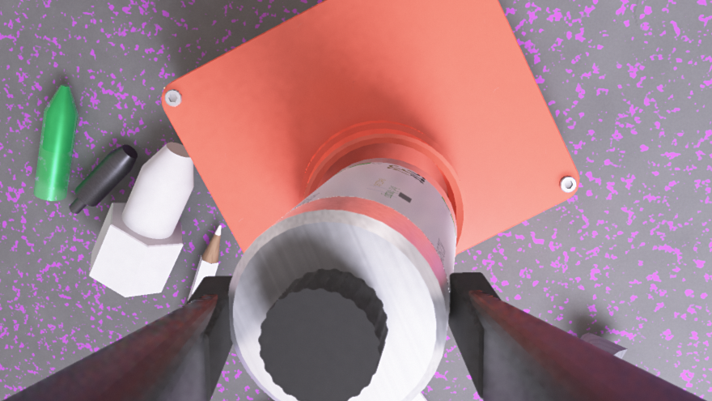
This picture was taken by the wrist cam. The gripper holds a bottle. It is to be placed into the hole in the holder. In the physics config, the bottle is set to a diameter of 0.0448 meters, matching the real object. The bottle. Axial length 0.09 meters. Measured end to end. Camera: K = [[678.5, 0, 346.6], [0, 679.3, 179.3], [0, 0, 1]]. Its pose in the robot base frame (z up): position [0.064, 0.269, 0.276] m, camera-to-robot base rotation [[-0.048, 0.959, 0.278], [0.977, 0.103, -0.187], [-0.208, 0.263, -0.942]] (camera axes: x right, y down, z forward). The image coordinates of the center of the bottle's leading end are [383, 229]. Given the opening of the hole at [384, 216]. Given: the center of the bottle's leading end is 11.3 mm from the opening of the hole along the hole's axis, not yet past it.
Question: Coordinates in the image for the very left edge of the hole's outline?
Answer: [311, 216]
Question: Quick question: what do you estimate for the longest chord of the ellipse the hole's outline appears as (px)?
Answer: 146 px
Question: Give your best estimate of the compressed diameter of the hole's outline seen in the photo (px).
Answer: 142 px
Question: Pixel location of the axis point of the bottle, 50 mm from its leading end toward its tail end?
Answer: [356, 278]
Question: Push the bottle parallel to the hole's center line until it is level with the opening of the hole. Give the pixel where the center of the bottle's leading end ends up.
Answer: [381, 221]
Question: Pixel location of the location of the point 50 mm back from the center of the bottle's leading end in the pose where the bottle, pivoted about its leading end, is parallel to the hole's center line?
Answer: [396, 277]
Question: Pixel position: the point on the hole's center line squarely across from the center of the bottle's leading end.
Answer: [386, 224]
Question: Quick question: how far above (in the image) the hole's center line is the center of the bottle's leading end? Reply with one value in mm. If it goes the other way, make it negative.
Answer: -1
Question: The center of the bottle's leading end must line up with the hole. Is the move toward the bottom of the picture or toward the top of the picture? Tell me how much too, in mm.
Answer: Up, 1 mm
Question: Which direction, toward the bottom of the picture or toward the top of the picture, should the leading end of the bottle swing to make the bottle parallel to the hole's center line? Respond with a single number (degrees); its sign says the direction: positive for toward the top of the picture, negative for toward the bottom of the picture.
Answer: -1
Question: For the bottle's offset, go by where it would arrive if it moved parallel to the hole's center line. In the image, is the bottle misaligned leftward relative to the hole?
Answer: Yes
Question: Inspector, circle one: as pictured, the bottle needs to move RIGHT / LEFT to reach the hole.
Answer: Right
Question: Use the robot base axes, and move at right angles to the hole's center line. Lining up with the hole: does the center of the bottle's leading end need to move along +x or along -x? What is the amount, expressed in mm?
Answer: -x, 2 mm
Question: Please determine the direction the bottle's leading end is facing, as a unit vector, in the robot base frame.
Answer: [0.10, -0.02, -0.99]
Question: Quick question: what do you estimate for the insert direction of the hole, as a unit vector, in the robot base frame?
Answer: [0.12, -0.21, -0.97]
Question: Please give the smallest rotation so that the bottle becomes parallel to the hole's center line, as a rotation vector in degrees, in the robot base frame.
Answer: [-11, -2, -1]
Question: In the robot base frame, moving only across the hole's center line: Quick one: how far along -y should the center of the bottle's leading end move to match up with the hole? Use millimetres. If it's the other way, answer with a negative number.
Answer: -1
